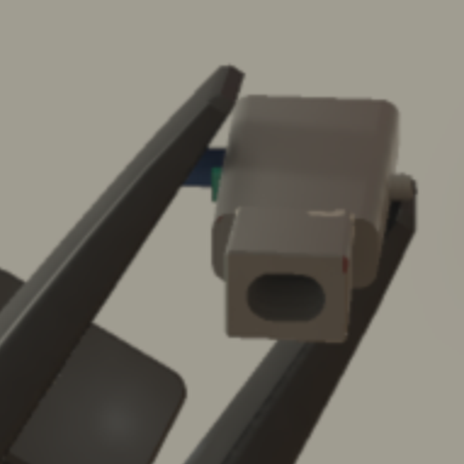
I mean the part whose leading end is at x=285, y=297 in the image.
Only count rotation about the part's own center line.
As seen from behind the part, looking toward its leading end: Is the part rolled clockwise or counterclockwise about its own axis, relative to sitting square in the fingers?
clockwise
